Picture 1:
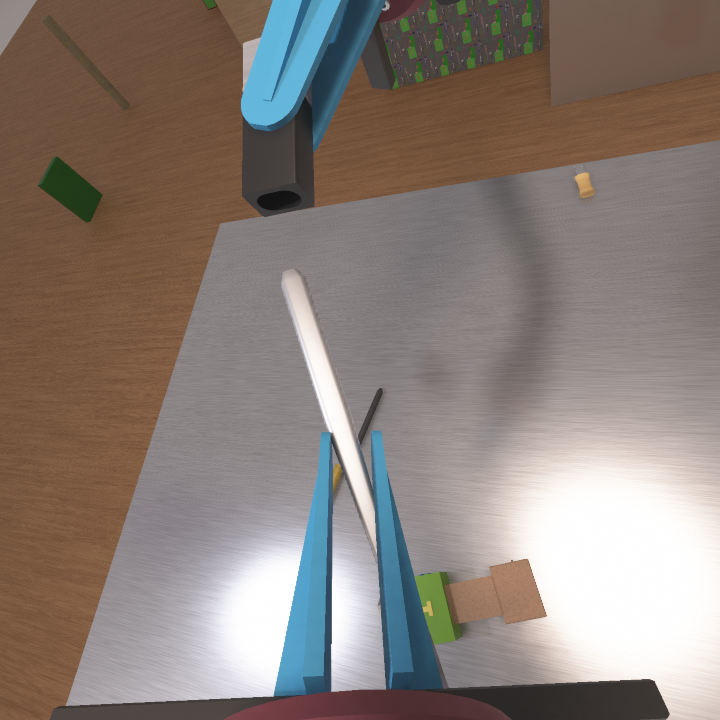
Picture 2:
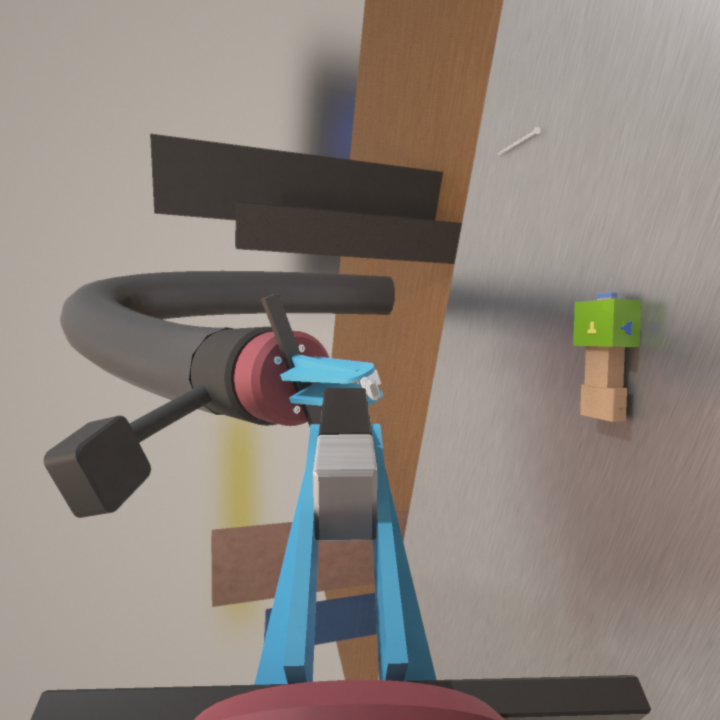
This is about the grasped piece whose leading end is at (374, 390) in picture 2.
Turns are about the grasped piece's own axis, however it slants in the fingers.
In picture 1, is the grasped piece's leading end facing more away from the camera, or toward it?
Away
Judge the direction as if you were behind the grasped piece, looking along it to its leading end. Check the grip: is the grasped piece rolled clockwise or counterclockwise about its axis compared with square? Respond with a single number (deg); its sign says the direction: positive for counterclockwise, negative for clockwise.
+1
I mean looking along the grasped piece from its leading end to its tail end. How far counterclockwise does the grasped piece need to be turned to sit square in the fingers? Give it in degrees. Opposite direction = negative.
+1
